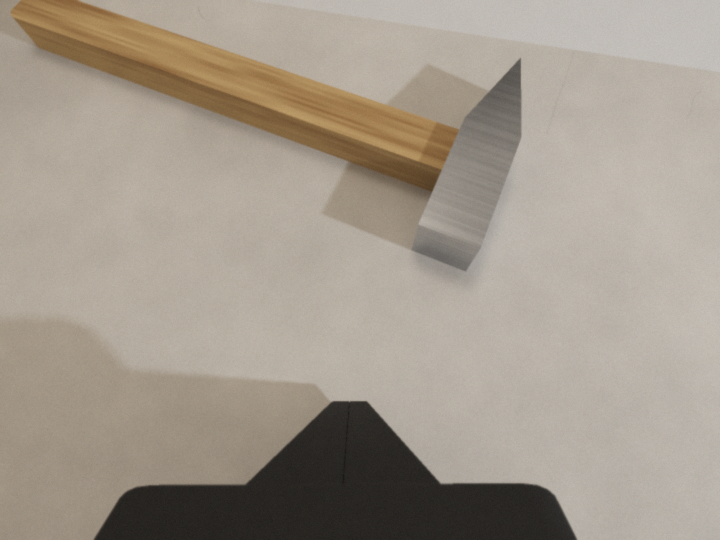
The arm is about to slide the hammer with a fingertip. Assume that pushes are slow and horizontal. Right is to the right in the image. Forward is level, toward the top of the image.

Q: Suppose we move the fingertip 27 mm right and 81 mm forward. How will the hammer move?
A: It slides along with almost no turn.
